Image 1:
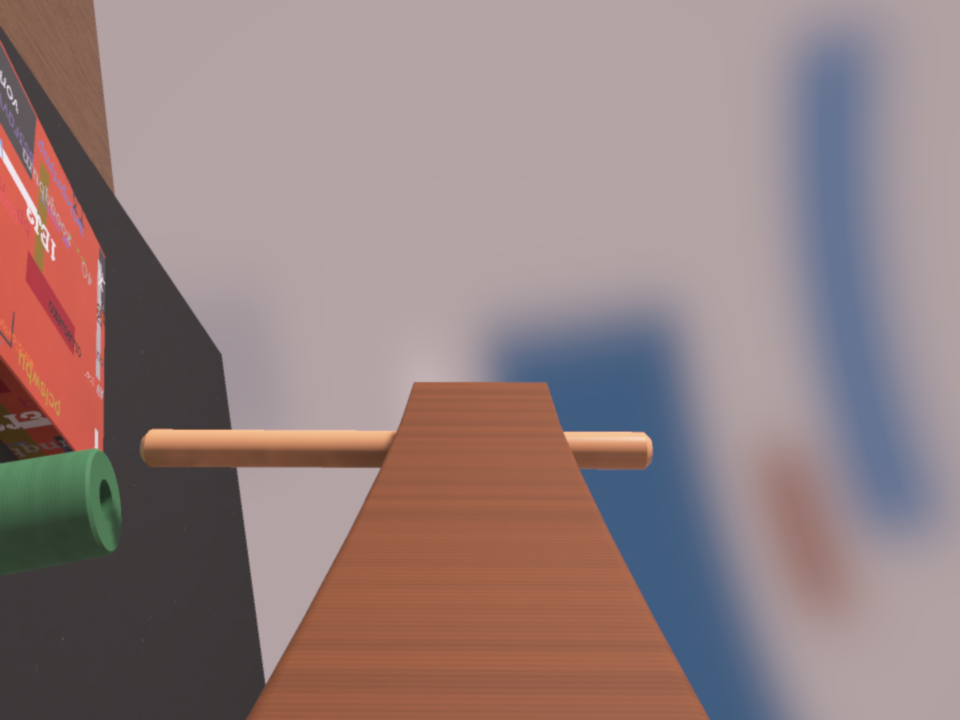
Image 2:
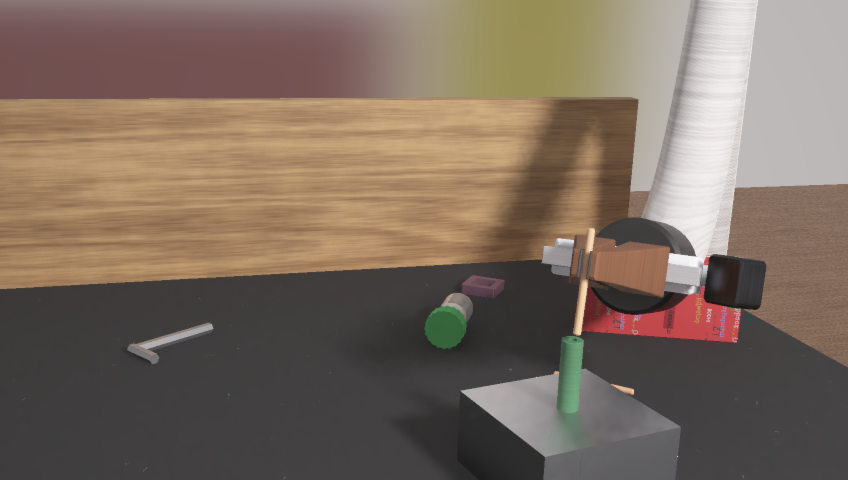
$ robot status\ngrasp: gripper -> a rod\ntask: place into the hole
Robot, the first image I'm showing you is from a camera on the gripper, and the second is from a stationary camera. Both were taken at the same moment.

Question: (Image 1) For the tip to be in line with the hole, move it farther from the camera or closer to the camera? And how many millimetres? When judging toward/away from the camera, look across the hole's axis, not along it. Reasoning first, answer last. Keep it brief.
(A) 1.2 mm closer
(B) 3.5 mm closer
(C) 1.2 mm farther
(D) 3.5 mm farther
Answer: Image 1: tip at (145, 448), hole at (106, 500)
Image 2: tip at (576, 335), hole at (572, 339)
Let g be the gap along the axis, d the offset away from image 1's camera, and s the offset downward in image 1
s ≈ -5.5 mm
In image 1 it looks 5.0 mm out along the axis: 0.97 g + 0.26 d + 0.01 s = 5.0
In image 2 it looks 2.1 mm across the axis (right is positive): -0.83 d - 0.56 s = 2.1
Solving: g = 4.9 mm, d = 1.2 mm
Answer: A

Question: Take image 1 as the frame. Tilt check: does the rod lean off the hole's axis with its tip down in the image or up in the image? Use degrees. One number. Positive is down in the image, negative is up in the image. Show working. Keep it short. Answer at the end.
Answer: Tip at (145, 448)
50 mm back along its center line: (548, 450)
If it were straight, that would be at (530, 384)
The difference has a component of 67.0 px down in the image
At about 7.7 px/mm, that's 67.0 / 7.7 = 8.7 mm
Its rear end leans asin(8.7 / 50) = 10° that way, so its tip points up in the image
Answer: -10

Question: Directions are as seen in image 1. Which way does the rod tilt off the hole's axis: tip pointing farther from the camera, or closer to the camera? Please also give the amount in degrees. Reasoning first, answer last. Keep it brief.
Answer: If it were straight, the rod would be seen about 78° from end-on
It's seen about 67° from end-on
Its rear end leans 78 - 67 = 11° closer to the camera, so its tip points farther from the camera
Answer: farther, 11°

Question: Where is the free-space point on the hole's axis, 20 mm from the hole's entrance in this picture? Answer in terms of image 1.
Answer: (275, 470)

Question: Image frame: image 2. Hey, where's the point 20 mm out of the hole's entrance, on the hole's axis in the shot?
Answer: (575, 307)

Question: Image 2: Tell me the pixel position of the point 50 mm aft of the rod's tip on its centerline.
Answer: (588, 249)

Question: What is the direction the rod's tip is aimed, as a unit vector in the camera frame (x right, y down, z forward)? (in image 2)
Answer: [-0.13, 0.99, 0.03]

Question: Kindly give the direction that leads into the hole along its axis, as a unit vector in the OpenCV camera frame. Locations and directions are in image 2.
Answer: [-0.04, 0.96, 0.26]

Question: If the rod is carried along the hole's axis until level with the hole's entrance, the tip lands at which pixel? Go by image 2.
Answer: (576, 343)

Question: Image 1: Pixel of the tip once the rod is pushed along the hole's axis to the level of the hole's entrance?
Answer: (102, 455)

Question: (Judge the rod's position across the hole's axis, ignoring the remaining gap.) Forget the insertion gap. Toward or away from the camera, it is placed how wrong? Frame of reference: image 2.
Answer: Too much toward the camera
